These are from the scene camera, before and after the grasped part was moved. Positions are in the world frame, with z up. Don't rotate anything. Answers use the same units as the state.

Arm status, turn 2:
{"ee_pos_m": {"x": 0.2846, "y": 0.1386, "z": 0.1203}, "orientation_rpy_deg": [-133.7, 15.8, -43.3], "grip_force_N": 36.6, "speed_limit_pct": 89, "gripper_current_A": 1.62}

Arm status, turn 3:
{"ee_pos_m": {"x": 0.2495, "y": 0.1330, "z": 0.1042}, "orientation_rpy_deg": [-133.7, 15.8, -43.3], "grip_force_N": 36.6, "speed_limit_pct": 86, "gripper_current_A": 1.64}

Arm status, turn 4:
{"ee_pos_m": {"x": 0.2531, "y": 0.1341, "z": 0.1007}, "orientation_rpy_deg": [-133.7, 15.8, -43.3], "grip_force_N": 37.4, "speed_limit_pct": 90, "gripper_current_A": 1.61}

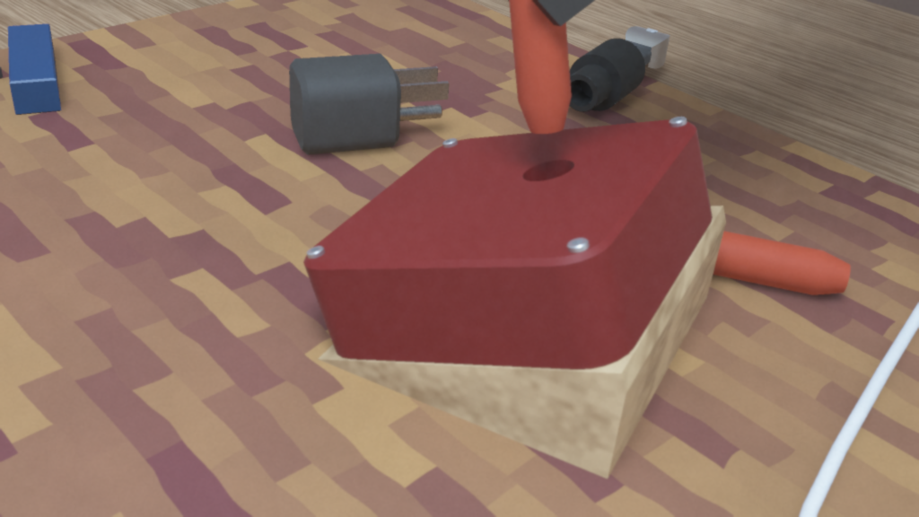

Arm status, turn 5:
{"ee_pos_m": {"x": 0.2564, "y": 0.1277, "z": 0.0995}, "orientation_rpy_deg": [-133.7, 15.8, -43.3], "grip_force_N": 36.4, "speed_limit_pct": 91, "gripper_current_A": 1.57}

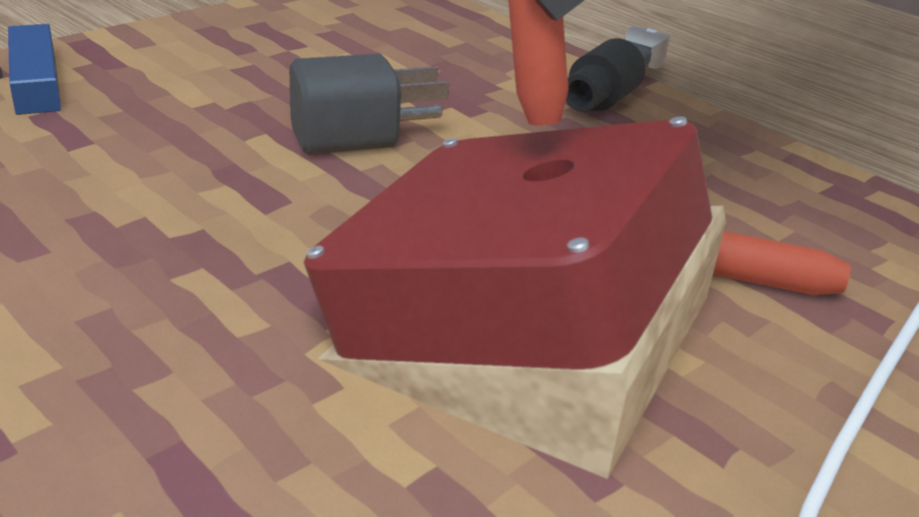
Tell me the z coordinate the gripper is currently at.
0.0995 m

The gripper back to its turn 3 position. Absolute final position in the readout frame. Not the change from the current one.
{"x": 0.2495, "y": 0.1330, "z": 0.1042}
